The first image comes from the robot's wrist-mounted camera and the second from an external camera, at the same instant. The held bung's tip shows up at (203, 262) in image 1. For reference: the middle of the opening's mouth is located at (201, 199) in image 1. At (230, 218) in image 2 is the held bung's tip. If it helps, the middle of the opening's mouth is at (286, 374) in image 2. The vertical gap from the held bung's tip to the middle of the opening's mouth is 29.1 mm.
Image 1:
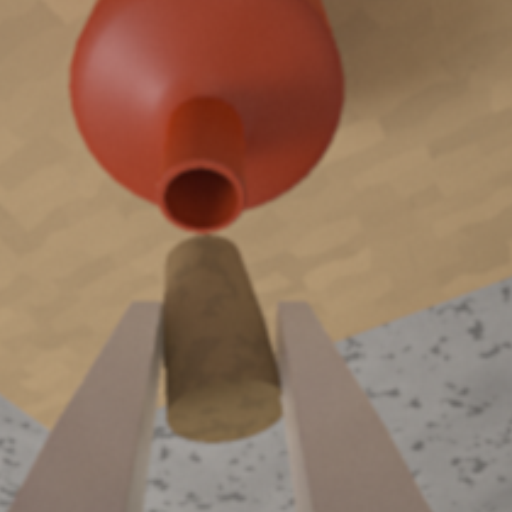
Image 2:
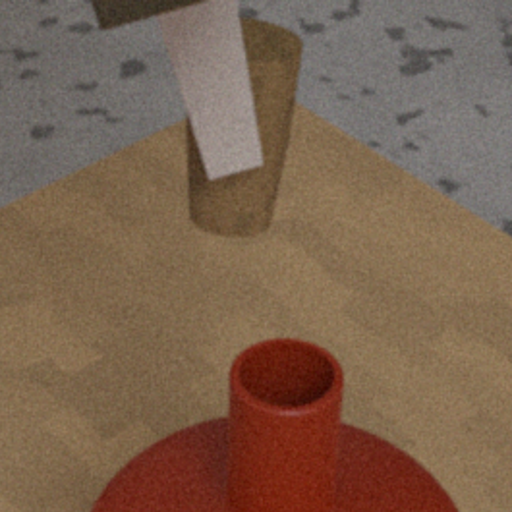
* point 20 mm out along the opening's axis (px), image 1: (197, 267)
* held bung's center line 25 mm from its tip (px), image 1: (226, 407)
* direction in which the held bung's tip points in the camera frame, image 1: [-0.13, -0.72, 0.68]
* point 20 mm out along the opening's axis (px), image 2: (292, 270)
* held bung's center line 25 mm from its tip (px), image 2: (245, 45)
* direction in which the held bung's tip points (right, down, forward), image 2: [-0.09, 0.77, 0.63]
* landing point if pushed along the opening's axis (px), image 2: (227, 373)
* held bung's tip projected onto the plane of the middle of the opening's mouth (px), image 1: (208, 160)

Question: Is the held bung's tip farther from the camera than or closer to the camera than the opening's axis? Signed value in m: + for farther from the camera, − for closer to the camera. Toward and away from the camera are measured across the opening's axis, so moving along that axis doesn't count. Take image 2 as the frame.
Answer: -0.0004

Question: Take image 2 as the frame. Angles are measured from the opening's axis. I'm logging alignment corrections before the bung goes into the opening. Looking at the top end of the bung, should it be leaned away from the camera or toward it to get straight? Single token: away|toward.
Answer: toward

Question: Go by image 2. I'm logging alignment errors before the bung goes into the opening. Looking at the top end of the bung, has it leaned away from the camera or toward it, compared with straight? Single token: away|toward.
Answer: away

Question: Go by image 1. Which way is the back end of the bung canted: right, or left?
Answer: It's canted right.

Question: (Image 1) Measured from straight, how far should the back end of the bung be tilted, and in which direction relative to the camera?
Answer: 5°, toward the camera

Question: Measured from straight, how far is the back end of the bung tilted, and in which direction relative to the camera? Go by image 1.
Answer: 5°, away from the camera
